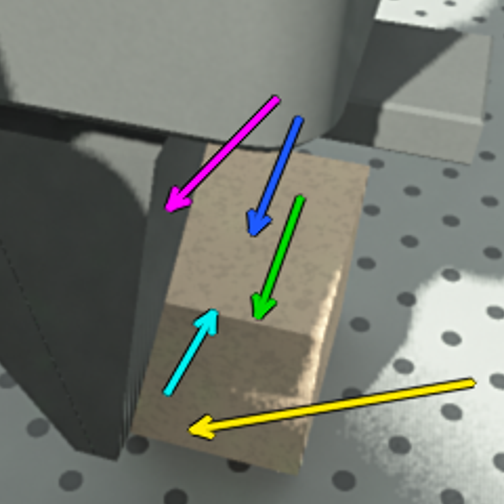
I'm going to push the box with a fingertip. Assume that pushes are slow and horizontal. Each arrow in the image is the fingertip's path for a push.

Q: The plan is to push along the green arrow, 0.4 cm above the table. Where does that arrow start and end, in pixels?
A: From (300, 198) to (258, 315)

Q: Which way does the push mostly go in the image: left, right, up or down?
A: down

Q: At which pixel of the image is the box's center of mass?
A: (244, 303)

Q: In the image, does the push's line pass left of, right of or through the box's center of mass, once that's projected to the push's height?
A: Through it

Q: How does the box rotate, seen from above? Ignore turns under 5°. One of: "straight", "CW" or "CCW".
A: straight
